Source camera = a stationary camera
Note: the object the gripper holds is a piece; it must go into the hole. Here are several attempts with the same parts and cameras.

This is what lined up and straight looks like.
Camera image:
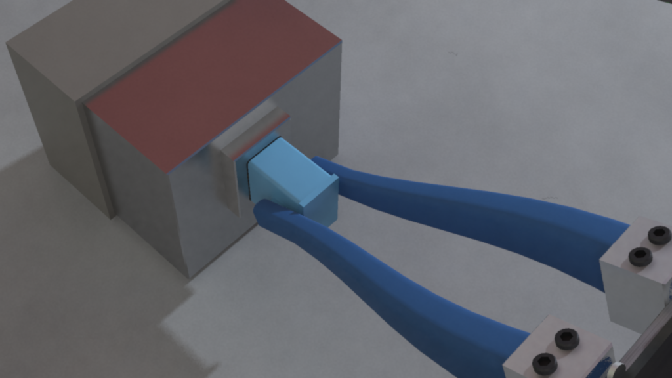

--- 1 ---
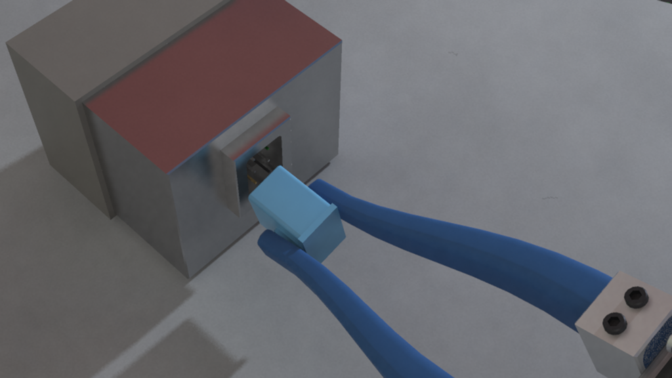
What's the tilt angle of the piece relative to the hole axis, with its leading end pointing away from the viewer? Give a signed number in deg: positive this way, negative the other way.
0
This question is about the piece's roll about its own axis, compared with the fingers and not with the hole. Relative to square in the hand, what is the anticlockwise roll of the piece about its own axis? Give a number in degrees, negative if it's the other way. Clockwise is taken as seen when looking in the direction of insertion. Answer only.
0
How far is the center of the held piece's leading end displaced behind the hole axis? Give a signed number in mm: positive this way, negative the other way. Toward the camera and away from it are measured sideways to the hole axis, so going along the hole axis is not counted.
4
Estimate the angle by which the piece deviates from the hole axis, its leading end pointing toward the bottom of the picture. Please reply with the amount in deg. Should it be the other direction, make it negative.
0
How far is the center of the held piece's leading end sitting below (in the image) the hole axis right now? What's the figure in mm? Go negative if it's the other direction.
5

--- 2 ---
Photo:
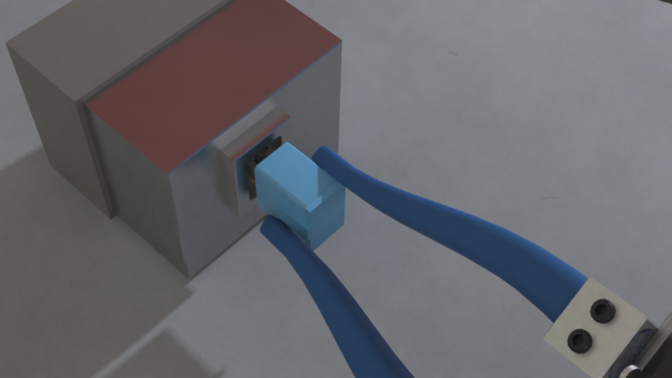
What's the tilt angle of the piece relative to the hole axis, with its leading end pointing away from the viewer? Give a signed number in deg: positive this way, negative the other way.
0
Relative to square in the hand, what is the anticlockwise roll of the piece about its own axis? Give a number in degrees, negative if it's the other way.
-30
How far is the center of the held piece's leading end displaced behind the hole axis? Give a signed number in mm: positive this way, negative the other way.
0
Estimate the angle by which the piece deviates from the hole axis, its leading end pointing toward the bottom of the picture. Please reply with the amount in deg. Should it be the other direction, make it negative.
0
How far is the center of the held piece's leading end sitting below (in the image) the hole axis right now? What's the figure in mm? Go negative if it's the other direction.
0
